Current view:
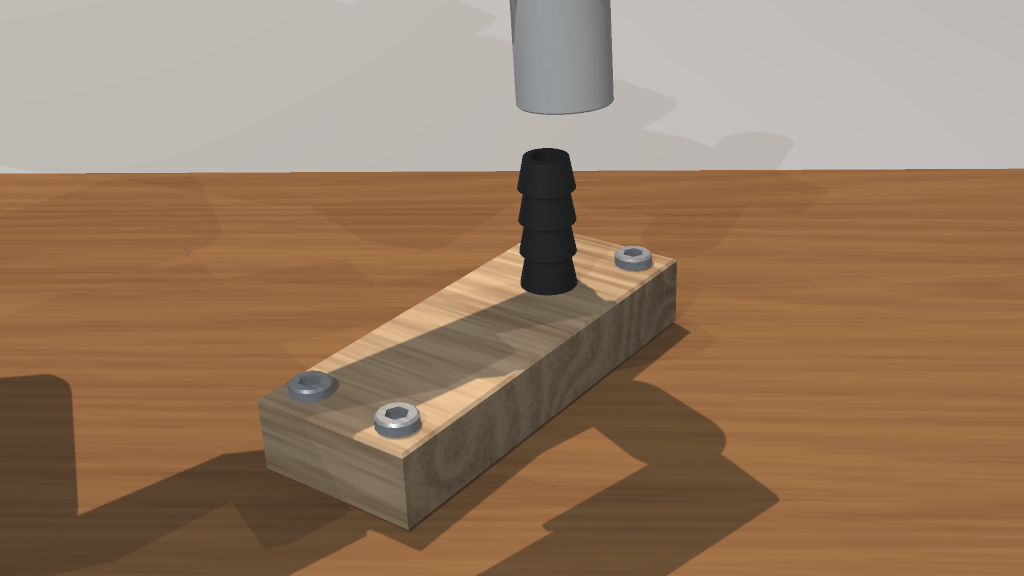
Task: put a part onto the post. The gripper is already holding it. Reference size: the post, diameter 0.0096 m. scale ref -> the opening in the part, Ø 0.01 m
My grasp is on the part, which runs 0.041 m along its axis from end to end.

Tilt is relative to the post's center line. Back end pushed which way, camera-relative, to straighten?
Toward the camera.
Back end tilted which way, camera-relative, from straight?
Away from the camera.
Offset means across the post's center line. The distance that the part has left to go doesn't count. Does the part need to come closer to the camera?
No.
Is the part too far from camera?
No
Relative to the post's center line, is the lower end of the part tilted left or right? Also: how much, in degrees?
2 degrees right
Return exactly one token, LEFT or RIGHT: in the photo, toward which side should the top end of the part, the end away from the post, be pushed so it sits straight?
RIGHT
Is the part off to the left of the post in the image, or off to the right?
It's off to the right.
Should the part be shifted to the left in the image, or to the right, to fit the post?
It should be shifted to the left.
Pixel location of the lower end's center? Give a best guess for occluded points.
(564, 103)
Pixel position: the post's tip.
(545, 156)
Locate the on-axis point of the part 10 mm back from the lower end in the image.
(561, 38)
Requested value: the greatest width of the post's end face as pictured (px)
47
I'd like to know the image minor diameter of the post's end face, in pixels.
16
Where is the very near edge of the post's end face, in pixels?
(545, 164)
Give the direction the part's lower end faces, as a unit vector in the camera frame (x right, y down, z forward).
[0.06, 0.93, 0.36]
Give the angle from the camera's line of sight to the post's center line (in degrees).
70
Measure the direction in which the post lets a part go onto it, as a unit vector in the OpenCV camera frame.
[0.03, 0.90, 0.44]
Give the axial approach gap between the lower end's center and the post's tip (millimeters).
10.2
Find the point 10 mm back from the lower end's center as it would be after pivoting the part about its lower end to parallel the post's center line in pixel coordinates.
(563, 39)
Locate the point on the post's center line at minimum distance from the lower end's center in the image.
(544, 94)
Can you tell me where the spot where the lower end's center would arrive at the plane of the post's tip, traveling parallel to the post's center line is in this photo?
(565, 165)
